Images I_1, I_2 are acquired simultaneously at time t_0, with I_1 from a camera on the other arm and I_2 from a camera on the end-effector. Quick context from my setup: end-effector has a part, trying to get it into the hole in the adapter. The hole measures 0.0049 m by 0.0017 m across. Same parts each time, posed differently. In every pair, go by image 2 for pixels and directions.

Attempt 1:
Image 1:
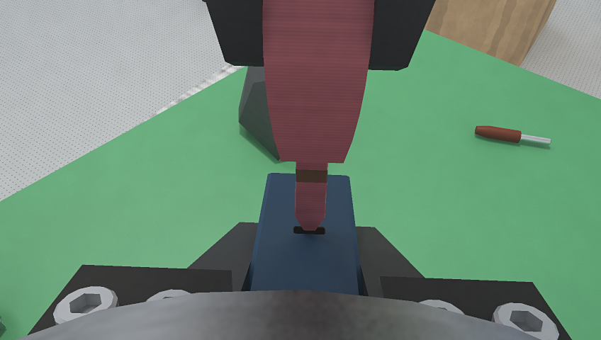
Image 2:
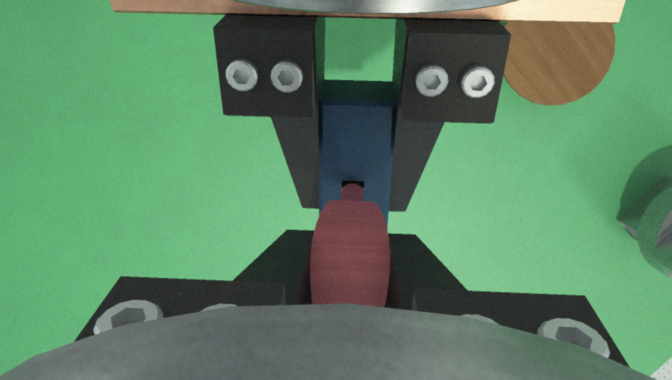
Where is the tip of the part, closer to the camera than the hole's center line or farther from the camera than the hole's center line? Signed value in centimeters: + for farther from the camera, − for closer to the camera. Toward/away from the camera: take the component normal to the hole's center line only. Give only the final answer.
0.0

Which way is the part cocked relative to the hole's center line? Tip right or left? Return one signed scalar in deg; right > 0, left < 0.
0

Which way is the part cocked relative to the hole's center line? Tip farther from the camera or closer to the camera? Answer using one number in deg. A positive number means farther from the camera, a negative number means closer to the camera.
0
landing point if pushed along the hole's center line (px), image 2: (352, 184)
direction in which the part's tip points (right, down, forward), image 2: [0.05, -0.45, 0.89]

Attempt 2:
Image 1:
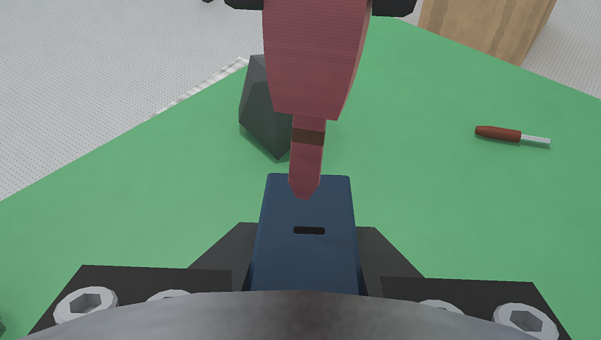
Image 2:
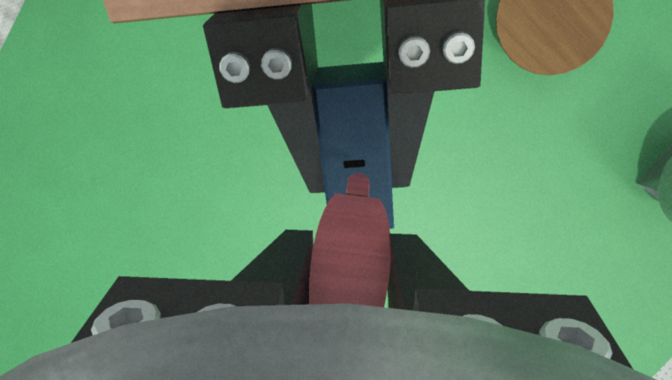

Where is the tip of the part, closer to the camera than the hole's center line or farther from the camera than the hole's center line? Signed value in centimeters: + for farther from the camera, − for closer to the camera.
0.0

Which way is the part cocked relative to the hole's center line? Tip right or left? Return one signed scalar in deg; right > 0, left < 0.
3

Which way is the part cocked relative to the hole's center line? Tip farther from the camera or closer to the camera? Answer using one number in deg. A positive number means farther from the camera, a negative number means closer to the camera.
-6
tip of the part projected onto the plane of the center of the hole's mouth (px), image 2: (359, 163)
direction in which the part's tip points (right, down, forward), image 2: [0.09, -0.53, 0.84]

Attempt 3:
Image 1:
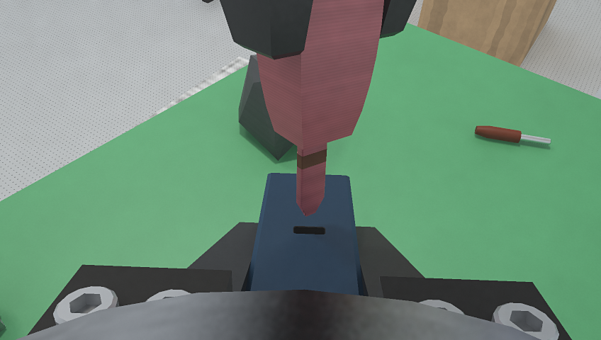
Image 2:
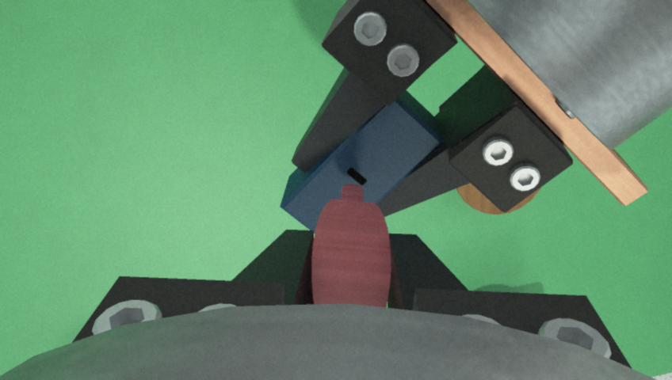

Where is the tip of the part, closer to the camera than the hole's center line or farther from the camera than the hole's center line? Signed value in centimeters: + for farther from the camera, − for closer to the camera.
0.1

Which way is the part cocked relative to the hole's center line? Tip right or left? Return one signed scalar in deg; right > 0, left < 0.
0

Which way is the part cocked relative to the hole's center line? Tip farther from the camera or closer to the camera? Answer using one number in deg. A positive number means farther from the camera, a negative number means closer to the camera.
0
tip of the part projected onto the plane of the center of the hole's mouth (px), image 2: (352, 180)
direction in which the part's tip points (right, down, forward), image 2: [0.05, -0.45, 0.89]
